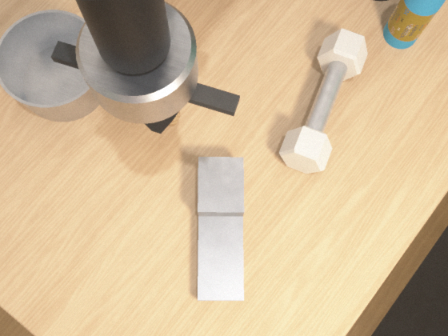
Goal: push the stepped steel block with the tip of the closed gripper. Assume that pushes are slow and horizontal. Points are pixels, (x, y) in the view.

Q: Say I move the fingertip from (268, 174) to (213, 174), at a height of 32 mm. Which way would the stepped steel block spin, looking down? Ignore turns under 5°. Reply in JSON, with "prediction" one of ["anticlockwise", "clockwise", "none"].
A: {"prediction": "anticlockwise"}
